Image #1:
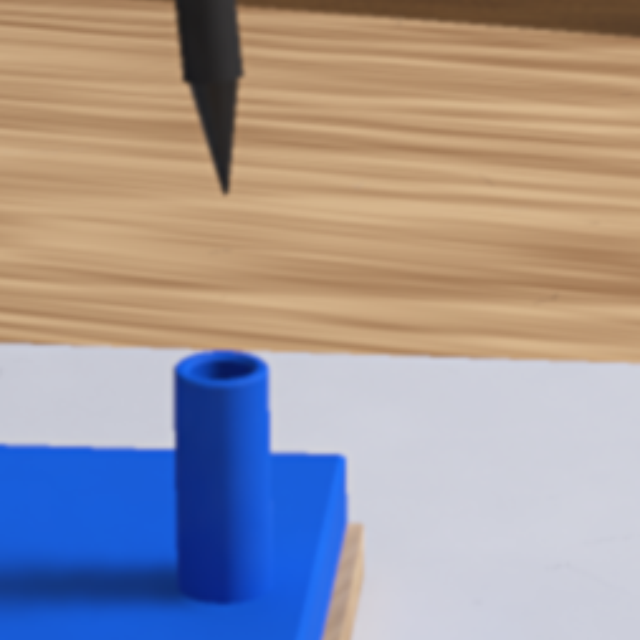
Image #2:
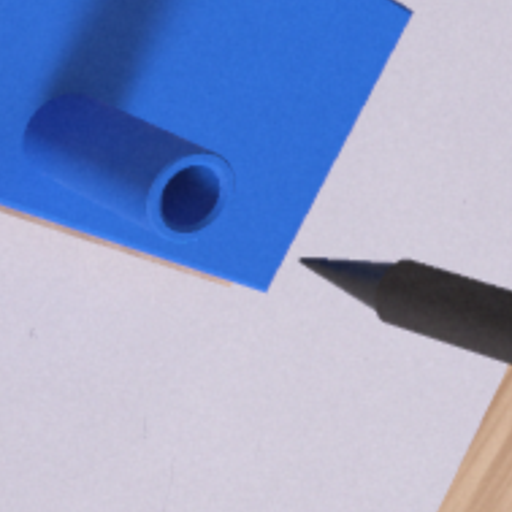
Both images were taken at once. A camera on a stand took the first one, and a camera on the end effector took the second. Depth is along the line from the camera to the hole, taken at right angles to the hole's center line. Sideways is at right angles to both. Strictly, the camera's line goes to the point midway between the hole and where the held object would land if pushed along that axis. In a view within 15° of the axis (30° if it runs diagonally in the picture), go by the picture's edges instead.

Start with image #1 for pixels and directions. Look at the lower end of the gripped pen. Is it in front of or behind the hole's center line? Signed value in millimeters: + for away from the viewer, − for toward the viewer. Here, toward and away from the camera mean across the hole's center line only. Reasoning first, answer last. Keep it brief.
Image #1: leading end at [225, 194], hole at [221, 366]
Image #2: leading end at [301, 260], hole at [194, 197]
Let g be the gap along the axis, d the offset away from image #1's camera, and s the offset to the right in image #1
s ≈ 1.1 mm
In image #1 it looks 23.3 mm out along the axis: 0.93 g + 0.36 d = 23.3
In image #2 it looks 15.1 mm out along the axis: 0.61 g + 0.77 d + 0.15 s = 15.1
Solving: g = 25.3 mm, d = -0.7 mm
Answer: -0.7

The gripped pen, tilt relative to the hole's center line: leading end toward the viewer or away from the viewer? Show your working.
If it were straight, the gripped pen would be seen about 72° from end-on
It's seen about 80° from end-on
Its back end leans 80 - 72 = 8° away from the viewer, so its leading end points toward the viewer
Answer: Toward

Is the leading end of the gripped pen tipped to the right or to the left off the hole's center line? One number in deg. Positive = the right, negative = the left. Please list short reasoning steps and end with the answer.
Leading end at [225, 194]
20 mm back along its center line: [210, 48]
If it were straight, that would be at [223, 52]
The difference has a component of 13.1 px to the left
At about 7.46 px/mm, that's 13.1 / 7.46 = 1.8 mm
Its back end leans asin(1.8 / 20) = 5° that way, so its leading end points to the right
Answer: 5
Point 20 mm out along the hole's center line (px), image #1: [218, 228]
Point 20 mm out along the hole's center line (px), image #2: [283, 240]
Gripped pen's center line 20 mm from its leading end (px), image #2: [424, 299]
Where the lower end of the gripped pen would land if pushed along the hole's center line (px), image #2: [187, 203]
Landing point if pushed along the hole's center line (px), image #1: [228, 368]
